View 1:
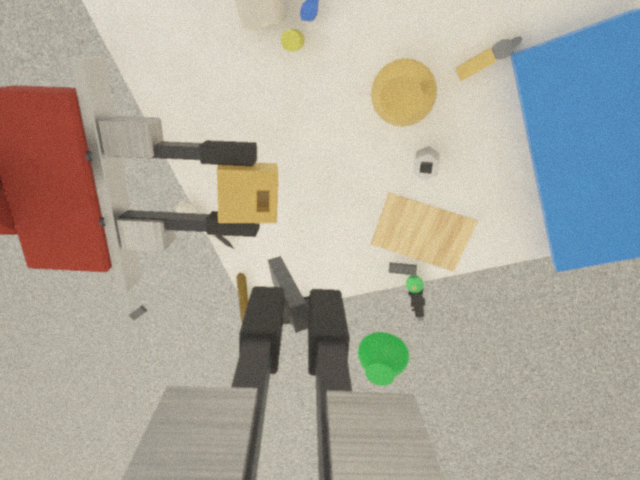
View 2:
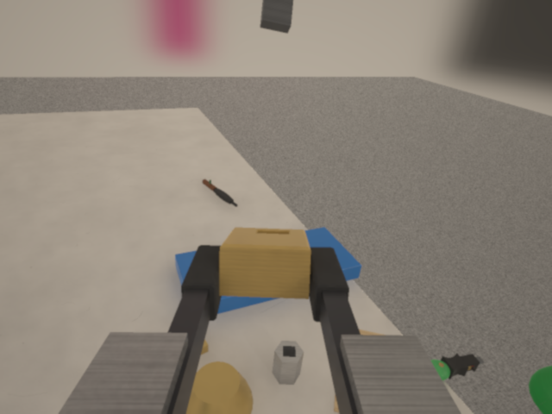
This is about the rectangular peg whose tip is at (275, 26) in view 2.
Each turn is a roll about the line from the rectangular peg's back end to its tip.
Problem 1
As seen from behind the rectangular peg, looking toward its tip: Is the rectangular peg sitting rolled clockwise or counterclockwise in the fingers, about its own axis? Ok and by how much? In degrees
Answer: Counterclockwise, 11.3°
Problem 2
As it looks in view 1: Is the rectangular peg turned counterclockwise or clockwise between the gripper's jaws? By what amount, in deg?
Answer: Counterclockwise, 11.3°
